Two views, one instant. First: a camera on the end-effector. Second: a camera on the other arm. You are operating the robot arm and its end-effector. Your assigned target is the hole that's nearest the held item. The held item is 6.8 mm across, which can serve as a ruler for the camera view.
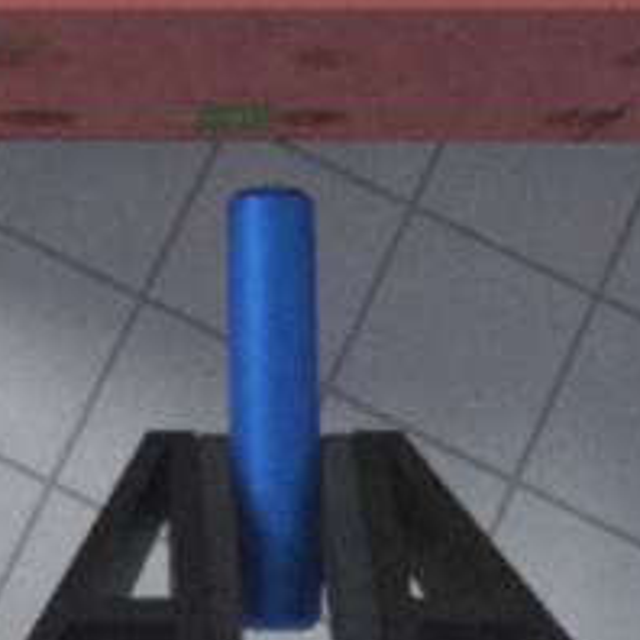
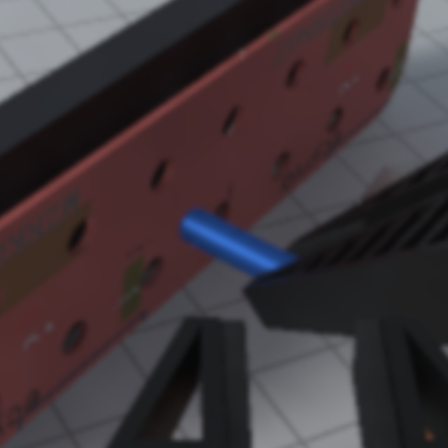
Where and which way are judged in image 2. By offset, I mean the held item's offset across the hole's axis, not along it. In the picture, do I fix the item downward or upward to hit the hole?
Fix it upward in the picture.
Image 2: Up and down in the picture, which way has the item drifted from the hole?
Down
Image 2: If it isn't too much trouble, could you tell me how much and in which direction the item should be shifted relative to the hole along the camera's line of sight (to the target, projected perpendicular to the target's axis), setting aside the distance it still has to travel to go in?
2.2 mm away from the camera
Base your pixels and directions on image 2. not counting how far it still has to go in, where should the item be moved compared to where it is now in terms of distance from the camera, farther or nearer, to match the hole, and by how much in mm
farther, 2.2 mm
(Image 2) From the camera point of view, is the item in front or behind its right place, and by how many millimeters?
In front, 2.2 mm
